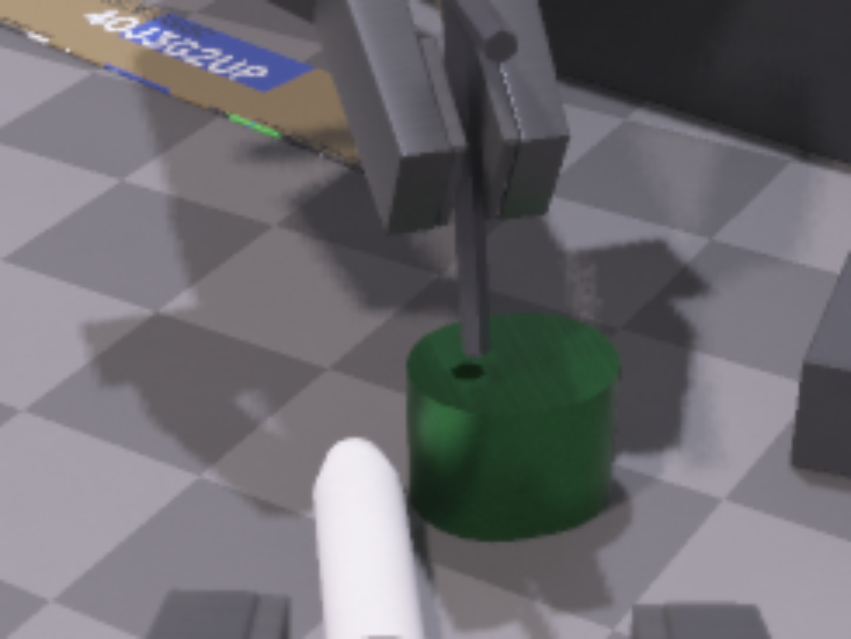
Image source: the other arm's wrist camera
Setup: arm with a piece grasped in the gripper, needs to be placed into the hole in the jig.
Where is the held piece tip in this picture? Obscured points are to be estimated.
(476, 350)
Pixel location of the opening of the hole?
(468, 371)
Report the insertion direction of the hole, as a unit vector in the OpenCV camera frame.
[0.03, 0.78, 0.62]
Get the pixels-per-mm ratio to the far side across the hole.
4.3
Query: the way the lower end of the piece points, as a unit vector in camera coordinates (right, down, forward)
[0.08, 0.77, 0.63]
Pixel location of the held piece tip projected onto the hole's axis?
(468, 336)
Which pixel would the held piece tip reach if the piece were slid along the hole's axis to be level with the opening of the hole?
(475, 386)
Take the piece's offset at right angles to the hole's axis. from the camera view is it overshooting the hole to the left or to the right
to the right
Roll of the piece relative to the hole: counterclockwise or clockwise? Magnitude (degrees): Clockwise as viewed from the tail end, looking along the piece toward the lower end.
Can't tell exactly from this view: somewhere between 37 degrees clockwise and 12 degrees counterclockwise. I'd look again from closer, or from another side.
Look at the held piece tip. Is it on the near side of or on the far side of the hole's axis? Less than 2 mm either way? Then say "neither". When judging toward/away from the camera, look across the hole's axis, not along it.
Near side
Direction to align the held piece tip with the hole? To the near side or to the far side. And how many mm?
3.3 mm to the far side
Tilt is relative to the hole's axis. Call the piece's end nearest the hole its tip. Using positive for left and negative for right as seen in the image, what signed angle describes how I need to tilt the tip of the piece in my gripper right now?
3°
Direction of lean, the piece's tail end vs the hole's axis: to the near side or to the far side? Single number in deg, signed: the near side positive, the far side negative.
1
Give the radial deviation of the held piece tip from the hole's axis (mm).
3.4
